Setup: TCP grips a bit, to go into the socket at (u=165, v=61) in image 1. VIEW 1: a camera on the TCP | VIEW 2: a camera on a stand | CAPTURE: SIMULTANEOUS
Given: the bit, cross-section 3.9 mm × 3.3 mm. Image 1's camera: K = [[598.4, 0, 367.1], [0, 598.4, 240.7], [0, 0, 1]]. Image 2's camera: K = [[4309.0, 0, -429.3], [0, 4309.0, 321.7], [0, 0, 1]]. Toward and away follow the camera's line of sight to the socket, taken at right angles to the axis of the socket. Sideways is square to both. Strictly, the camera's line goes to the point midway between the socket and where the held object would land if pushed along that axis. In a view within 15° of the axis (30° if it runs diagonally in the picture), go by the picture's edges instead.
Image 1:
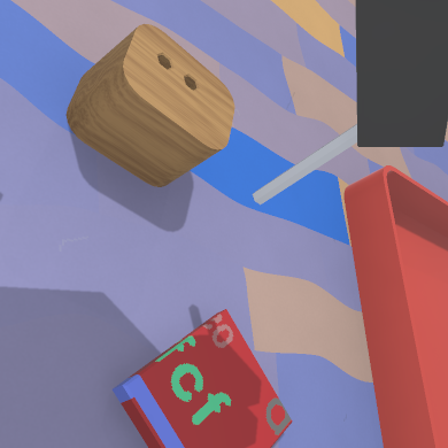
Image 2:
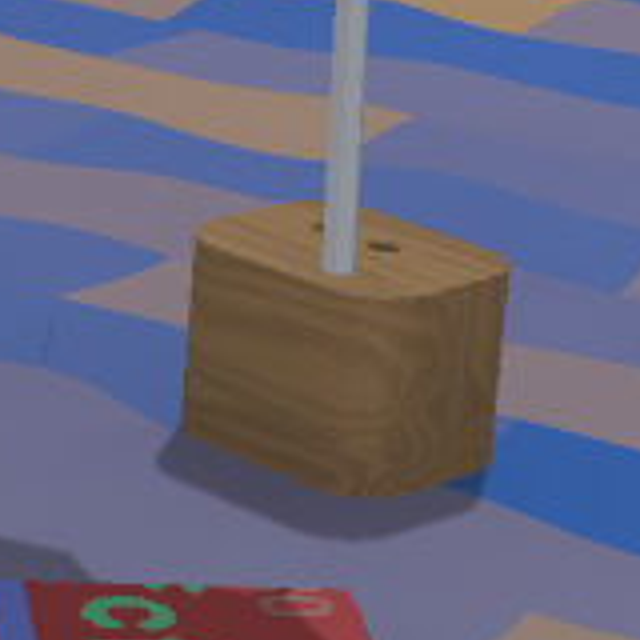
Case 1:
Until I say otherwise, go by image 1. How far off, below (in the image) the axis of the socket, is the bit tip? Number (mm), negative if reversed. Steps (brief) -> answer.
Tip at [257, 198], socket at [165, 61]
Gap along the axis ≈ 8.6 mm
Pushed straight in, it lands at [234, 211]
Its miss has a component of 163.0 px down in the image
Scale that way ≈ 3.99 px/mm
Offset = 163.0 / 3.99 = 40.9 mm
Answer: 40.9
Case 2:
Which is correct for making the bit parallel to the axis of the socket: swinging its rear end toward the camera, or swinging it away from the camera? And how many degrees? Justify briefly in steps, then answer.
If it were straight, the bit would be seen about 54° from end-on
It's seen about 53° from end-on
Its rear end leans 54 - 53 = 1° toward the camera, so its tip points away from the camera
Answer: 1° away
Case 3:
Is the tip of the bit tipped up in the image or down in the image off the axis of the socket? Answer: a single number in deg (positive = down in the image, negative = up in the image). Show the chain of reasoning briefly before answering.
Tip at [257, 198]
30 mm back along its center line: [344, 140]
If it were straight, that would be at [349, 146]
The difference has a component of 7.3 px up in the image
At about 4.36 px/mm, that's 7.3 / 4.36 = 1.7 mm
Its rear end leans asin(1.7 / 30) = 3° that way, so its tip points down in the image
Answer: 3
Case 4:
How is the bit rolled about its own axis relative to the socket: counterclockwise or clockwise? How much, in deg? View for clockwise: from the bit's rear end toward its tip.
Hard to tell from this view: probably between 6° clockwise and 24° counterclockwise. I'd look again from closer, or from another side.
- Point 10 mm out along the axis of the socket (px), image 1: [190, 41]
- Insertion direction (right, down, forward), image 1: [-0.80, 0.37, 0.48]
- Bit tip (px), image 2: [338, 271]
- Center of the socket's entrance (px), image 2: [329, 226]
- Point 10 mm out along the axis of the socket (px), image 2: [336, 147]
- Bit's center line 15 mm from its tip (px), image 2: [345, 139]
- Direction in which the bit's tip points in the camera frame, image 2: [0.00, 0.96, 0.28]
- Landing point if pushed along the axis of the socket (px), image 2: [332, 345]
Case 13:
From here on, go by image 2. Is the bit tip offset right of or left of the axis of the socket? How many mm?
1.4 mm right
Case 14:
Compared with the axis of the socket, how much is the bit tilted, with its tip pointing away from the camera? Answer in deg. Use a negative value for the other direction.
-3
